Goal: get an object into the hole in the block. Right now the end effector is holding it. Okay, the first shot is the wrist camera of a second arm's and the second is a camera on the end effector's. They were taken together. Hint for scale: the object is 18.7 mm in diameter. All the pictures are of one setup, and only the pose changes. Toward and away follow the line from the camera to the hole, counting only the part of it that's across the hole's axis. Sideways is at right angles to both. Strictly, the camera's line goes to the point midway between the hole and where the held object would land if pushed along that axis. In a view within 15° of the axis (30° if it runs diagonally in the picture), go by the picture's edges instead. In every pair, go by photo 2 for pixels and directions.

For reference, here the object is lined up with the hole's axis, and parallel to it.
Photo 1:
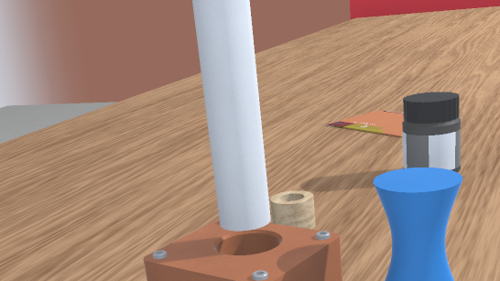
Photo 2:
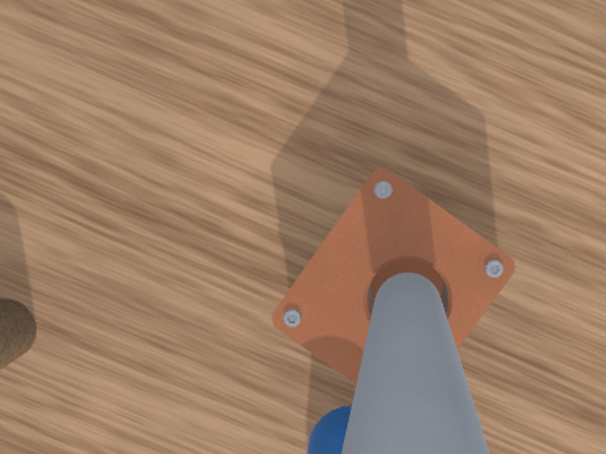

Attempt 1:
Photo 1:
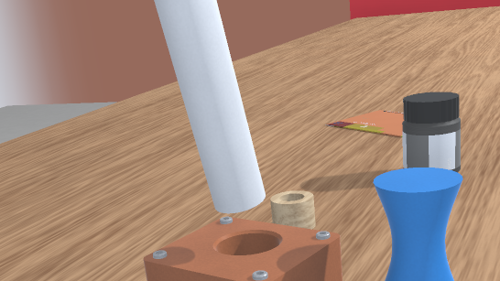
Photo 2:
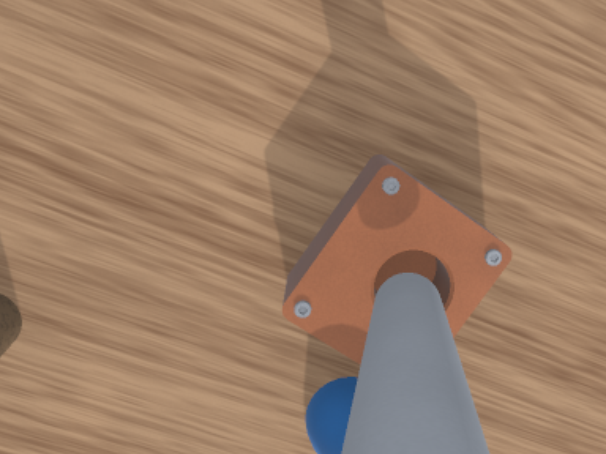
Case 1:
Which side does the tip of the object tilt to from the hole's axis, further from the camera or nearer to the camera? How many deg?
Further, 10 degrees
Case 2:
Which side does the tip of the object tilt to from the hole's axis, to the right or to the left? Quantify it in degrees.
Right, 4 degrees
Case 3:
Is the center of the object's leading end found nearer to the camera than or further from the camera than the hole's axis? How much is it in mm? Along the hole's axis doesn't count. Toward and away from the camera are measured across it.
Nearer, 2 mm
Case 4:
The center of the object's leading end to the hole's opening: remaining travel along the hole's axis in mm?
18 mm

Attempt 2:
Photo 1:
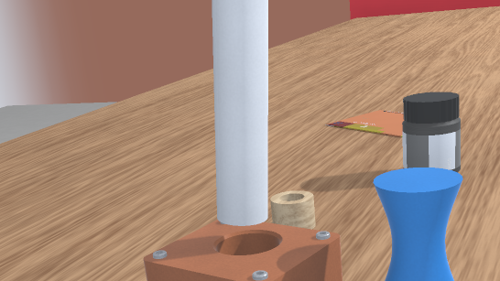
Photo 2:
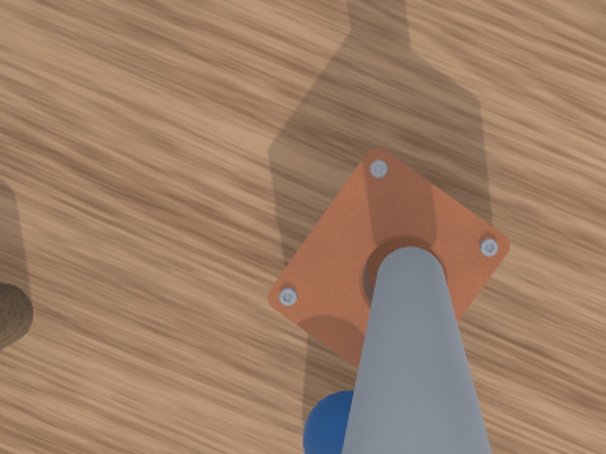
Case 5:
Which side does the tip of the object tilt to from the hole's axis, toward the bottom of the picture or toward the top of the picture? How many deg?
Up, 5 degrees
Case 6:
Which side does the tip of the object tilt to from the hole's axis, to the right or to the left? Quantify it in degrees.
0 degrees
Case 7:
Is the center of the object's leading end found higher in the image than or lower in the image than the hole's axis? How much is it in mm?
Higher, 1 mm
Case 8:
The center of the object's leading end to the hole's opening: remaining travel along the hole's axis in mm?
9 mm

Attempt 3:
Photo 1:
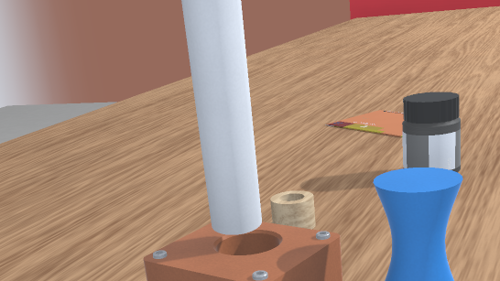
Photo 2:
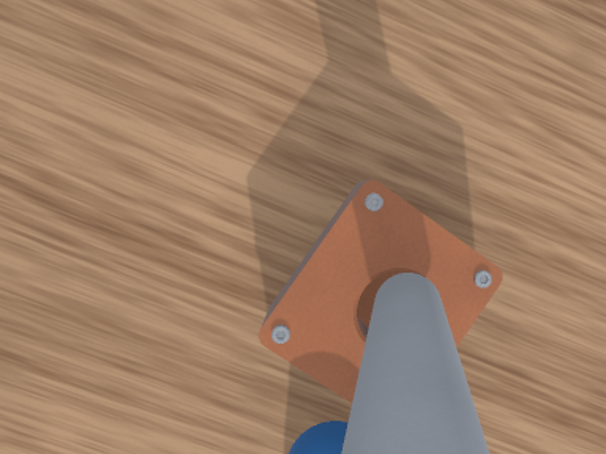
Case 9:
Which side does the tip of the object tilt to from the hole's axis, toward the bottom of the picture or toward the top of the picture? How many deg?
Up, 1 degree
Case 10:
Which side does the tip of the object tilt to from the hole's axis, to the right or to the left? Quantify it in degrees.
Right, 8 degrees
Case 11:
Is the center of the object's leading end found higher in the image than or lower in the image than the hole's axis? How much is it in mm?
Higher, 3 mm
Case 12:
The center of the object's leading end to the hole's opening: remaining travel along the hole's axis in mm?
7 mm
